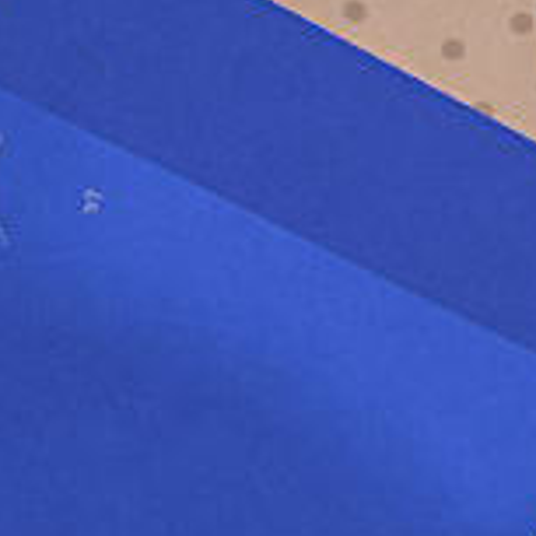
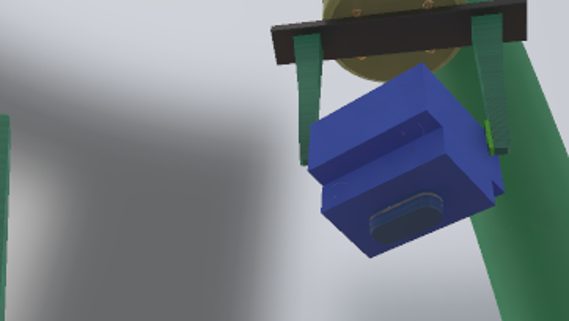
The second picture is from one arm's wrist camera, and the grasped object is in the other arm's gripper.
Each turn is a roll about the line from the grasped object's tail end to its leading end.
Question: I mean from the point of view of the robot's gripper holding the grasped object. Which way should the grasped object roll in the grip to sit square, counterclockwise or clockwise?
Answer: counterclockwise
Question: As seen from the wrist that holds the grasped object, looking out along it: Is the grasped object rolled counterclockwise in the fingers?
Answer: no
